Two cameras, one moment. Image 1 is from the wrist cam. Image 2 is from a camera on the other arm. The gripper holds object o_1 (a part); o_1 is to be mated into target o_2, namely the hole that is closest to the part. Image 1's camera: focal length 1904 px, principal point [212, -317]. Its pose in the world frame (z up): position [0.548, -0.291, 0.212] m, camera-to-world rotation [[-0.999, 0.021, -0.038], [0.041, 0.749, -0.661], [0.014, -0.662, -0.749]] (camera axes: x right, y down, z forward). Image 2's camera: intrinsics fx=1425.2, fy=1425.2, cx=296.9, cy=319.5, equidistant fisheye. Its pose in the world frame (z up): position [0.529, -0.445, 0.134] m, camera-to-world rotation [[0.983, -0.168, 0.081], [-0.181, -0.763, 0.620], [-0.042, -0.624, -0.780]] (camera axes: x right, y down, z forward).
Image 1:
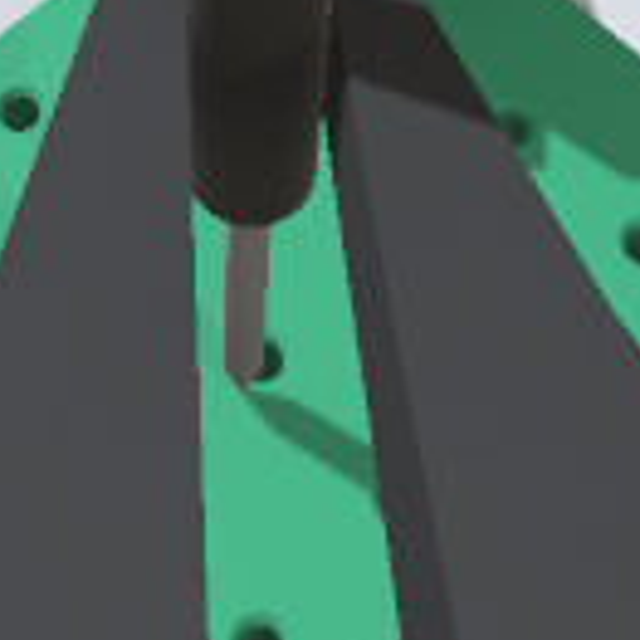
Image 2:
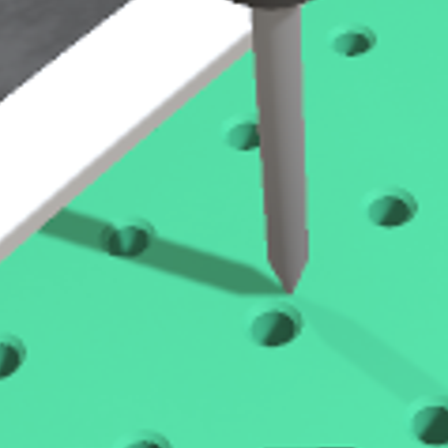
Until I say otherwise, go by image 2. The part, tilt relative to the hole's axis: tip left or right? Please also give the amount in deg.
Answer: left, 1°
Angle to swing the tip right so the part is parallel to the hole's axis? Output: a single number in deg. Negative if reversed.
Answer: 1
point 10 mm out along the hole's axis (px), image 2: [266, 251]
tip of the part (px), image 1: [242, 389]
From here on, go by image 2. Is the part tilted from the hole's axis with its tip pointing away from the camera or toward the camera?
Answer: away
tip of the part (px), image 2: [289, 293]
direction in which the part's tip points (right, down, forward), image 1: [-0.01, 0.70, 0.71]
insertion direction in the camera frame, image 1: [-0.01, 0.66, 0.75]
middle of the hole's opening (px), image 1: [263, 357]
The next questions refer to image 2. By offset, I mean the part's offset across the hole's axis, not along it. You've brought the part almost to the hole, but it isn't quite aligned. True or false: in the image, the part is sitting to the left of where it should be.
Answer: False
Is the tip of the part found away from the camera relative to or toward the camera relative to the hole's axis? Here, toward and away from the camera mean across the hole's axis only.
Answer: away
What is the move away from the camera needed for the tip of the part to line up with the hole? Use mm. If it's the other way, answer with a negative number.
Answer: -3
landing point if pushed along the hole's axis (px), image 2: [290, 294]
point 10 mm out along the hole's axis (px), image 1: [266, 314]
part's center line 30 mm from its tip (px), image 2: [277, 61]
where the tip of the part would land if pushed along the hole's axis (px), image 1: [242, 389]
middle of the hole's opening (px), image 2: [272, 323]
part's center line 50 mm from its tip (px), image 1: [254, 100]
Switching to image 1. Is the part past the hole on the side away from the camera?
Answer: No
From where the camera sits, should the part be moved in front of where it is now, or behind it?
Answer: behind
